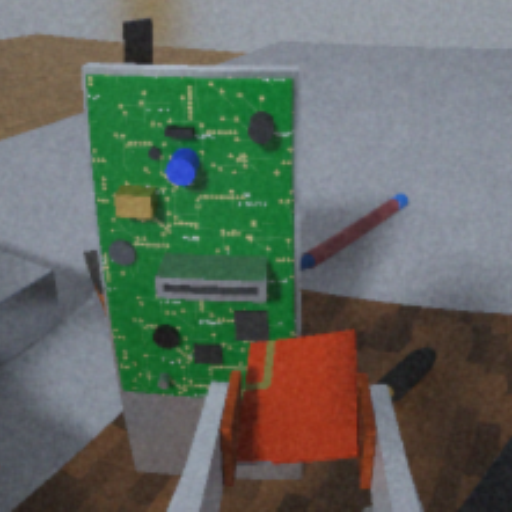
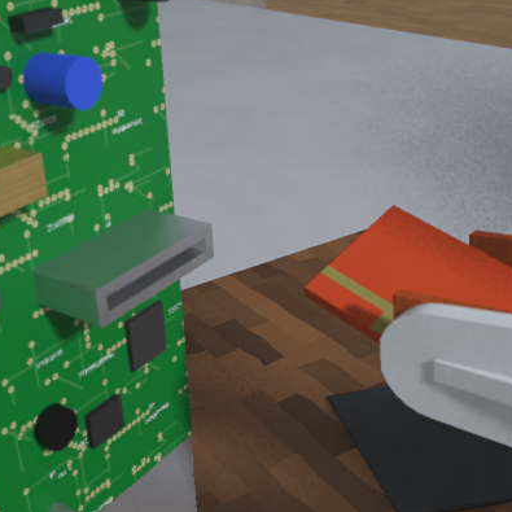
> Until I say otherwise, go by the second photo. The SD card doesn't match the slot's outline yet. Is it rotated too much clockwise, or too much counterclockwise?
It's rotated too much counterclockwise.

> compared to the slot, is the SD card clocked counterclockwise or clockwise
counterclockwise

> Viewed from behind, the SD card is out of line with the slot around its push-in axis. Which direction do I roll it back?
Clockwise

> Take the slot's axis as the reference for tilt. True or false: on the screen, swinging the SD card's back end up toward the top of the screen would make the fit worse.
False

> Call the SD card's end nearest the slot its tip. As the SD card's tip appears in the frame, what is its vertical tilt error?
Tip tilted up

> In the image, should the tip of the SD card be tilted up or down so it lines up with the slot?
down

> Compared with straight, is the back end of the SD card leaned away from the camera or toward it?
Away from the camera

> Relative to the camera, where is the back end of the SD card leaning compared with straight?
Away from the camera

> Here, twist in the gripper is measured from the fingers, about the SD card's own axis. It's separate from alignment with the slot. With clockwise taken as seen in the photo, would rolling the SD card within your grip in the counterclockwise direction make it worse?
Yes

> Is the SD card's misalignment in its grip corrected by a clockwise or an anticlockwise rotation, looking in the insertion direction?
Clockwise

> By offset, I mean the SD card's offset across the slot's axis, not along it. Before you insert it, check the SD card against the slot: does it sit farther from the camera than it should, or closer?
Farther

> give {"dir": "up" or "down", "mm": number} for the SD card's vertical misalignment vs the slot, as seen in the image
{"dir": "up", "mm": 11.5}
